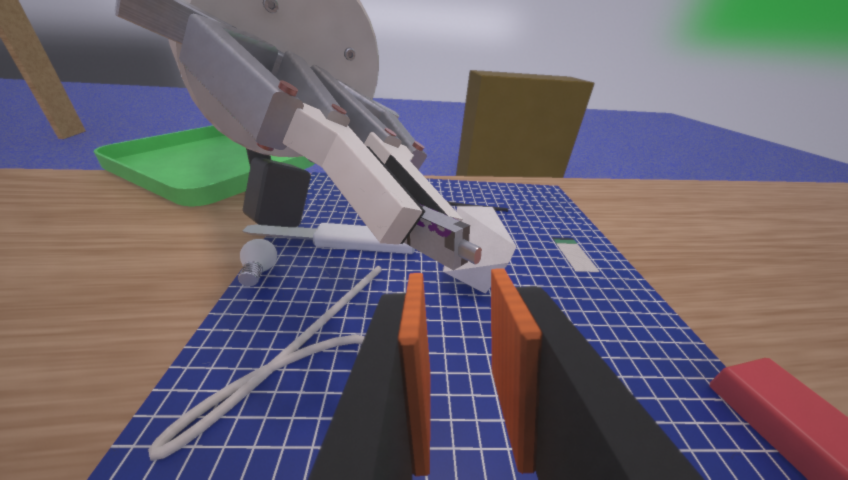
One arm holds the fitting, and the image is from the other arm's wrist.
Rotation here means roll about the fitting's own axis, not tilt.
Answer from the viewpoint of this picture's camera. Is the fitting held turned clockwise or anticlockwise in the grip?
anticlockwise
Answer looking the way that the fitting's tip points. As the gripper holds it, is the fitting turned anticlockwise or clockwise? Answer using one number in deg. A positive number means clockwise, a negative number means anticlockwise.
25
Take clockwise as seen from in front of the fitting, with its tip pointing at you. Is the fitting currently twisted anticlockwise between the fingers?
yes
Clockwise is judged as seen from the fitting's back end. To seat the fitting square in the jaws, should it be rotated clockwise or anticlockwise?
anticlockwise
